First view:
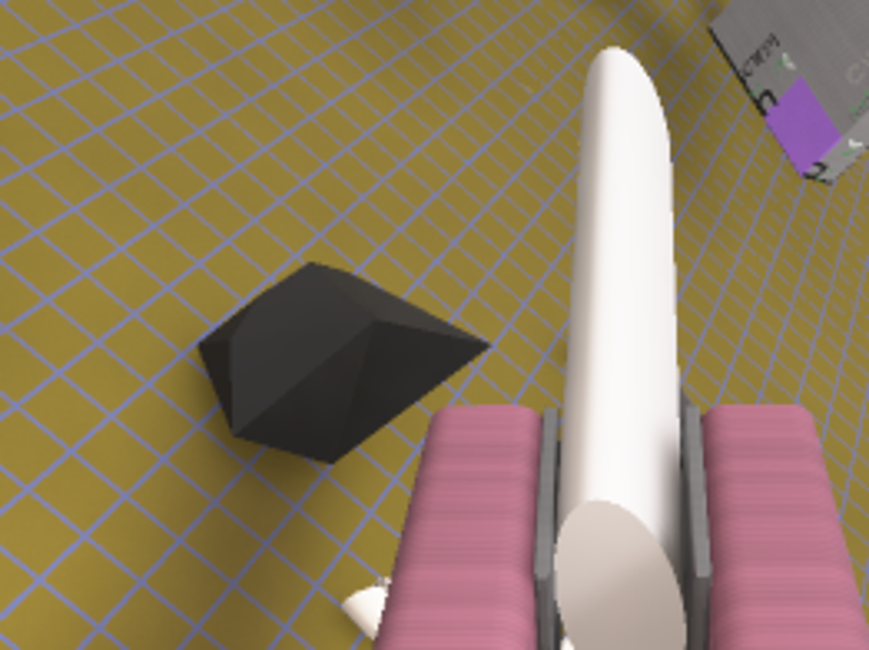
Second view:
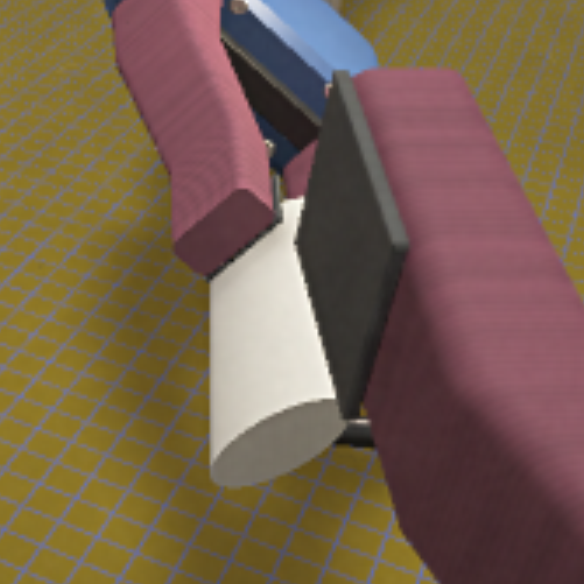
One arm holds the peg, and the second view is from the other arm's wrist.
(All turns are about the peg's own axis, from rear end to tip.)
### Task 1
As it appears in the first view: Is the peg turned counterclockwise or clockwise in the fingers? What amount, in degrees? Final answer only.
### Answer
counterclockwise, 8°
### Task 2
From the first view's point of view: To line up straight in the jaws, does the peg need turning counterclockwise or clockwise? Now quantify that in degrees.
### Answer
clockwise, 8°
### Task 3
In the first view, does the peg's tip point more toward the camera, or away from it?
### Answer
away
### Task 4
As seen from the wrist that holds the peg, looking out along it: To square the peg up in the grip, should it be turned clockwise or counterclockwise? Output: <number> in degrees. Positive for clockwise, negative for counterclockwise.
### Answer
+8
